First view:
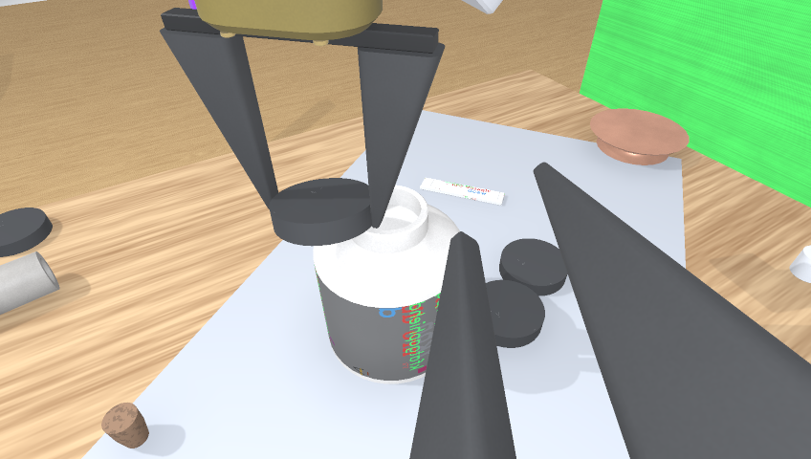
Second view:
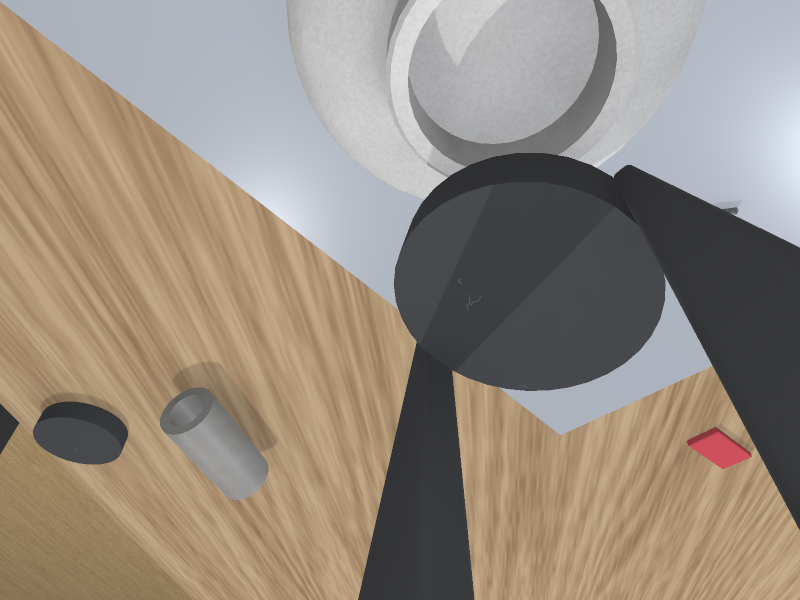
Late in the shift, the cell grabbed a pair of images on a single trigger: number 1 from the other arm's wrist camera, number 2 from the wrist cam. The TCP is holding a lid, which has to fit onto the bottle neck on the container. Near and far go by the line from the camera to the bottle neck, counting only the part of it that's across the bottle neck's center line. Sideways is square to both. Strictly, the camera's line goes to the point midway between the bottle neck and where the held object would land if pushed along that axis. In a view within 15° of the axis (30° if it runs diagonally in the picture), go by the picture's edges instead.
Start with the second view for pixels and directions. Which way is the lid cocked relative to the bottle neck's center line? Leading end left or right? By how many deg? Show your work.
Leading end at (524, 266)
10 mm back along its center line: (522, 296)
If it were straight, that would be at (532, 299)
The difference has a component of 9.3 px left
At about 5.34 px/mm, that's 9.3 / 5.34 = 1.7 mm
Its rear end leans asin(1.7 / 10) = 10° that way, so its leading end points right
Answer: right, 10 deg
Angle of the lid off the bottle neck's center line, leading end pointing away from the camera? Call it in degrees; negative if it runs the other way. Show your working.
Leading end at (524, 266)
10 mm back along its center line: (522, 296)
If it were straight, that would be at (532, 299)
The difference has a component of 4.5 px closer to the camera
At about 3.79 px/mm, that's 4.5 / 3.79 = 1.2 mm
Its rear end leans asin(1.2 / 10) = 7° that way, so its leading end points farther from the camera
Answer: 7
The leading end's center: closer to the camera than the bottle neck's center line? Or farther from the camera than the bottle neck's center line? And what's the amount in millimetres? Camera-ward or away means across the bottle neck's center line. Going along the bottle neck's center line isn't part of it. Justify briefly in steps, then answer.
The second view: leading end at (524, 266), bottle neck at (510, 80)
The first view: leading end at (325, 219), bottle neck at (387, 207)
Let g be the gap along the axis, d the offset away from the second view's camera, and s the offset to the right in the second view
s ≈ -7.0 mm
In the second view it looks 34.4 mm out along the axis: 0.39 g + 0.92 d + 0.08 s = 34.4
In the first view it looks -4.4 mm out along the axis: 0.78 g - 0.42 d - 0.46 s = -4.4
Solving: g = 8.7 mm, d = 34.3 mm
Answer: farther, 34.3 mm
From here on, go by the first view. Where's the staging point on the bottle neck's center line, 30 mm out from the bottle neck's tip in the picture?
(385, 159)
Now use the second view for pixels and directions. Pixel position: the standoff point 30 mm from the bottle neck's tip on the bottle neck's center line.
(541, 166)
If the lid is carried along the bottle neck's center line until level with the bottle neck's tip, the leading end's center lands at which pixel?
(518, 241)
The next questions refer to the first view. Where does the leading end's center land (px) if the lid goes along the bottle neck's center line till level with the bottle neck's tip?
(327, 232)
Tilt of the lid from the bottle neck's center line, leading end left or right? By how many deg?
right, 1 deg
